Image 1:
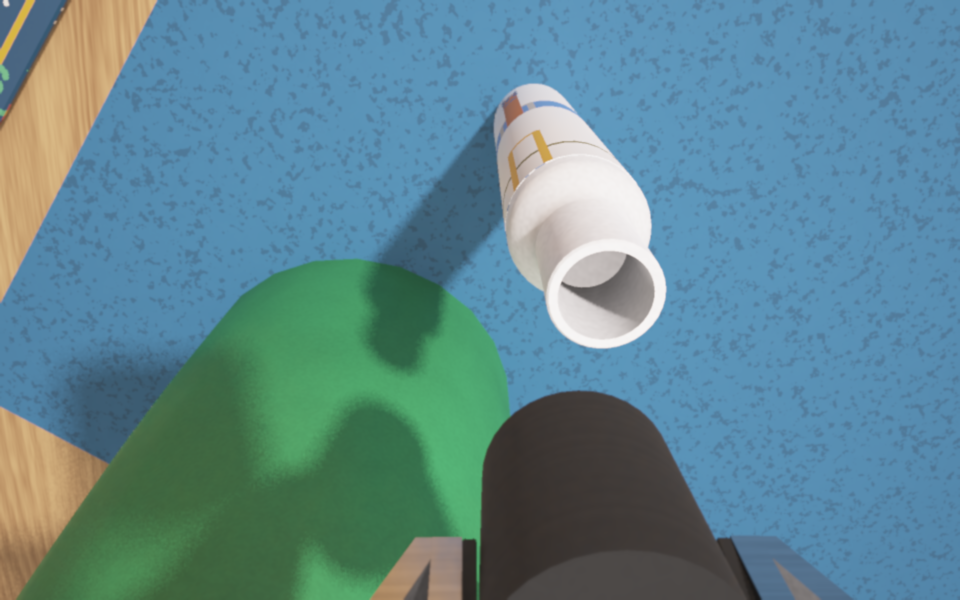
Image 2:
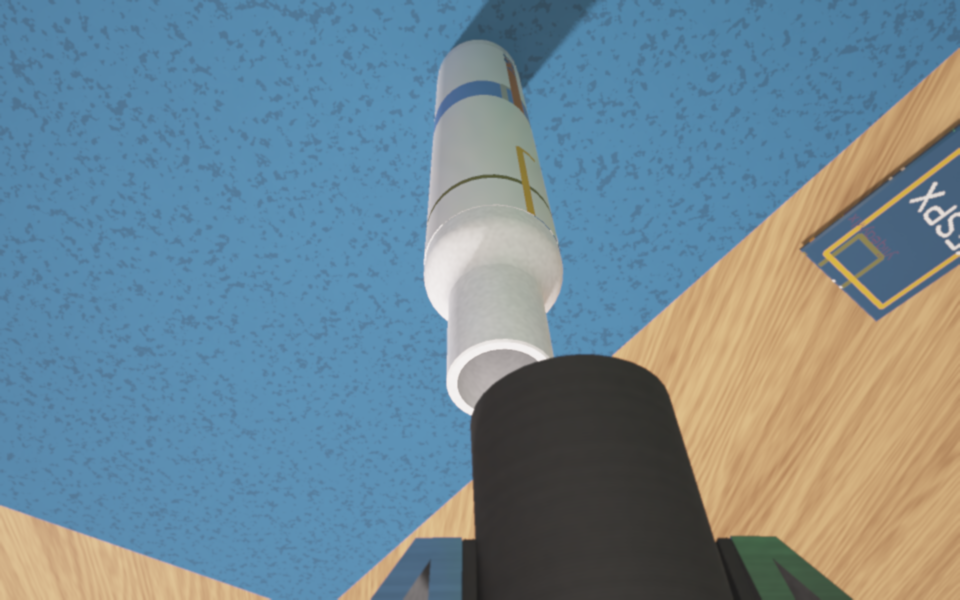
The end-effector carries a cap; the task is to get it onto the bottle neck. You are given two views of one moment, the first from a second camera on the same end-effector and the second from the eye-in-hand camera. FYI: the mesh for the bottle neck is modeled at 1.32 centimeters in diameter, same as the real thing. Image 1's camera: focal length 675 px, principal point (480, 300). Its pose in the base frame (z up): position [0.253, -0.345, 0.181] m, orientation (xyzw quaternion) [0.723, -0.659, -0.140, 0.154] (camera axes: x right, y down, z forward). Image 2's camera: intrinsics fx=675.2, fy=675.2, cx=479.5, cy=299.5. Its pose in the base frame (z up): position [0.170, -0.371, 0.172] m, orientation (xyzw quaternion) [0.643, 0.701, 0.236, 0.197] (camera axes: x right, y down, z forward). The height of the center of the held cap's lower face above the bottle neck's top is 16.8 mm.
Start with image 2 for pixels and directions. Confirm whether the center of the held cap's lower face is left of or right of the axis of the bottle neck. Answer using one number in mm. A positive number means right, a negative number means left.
6
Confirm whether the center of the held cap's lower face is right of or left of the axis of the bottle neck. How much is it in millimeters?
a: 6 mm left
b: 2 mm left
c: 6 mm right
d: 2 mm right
c
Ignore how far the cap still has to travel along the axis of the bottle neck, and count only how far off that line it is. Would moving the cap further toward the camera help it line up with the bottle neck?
No
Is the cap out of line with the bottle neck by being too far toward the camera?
Yes
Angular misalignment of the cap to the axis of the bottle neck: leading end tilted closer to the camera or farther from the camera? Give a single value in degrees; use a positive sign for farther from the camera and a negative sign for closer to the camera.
-8
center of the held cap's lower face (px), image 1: (575, 475)
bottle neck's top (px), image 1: (606, 296)
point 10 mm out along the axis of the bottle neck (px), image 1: (623, 337)
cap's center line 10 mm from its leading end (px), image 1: (590, 541)
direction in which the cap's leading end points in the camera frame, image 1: [0.02, -0.28, 0.96]
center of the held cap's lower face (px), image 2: (569, 418)
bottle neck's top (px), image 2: (502, 383)
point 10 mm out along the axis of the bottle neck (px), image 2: (507, 447)
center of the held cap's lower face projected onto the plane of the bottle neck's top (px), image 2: (548, 307)
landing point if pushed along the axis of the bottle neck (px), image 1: (557, 383)
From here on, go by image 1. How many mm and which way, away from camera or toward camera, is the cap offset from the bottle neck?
9 mm away from the camera.
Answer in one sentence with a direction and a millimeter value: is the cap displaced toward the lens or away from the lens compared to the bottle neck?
It is displaced 9 mm away from the lens.
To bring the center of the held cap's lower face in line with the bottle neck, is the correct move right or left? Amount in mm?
8 mm right
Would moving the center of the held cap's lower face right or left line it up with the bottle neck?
right
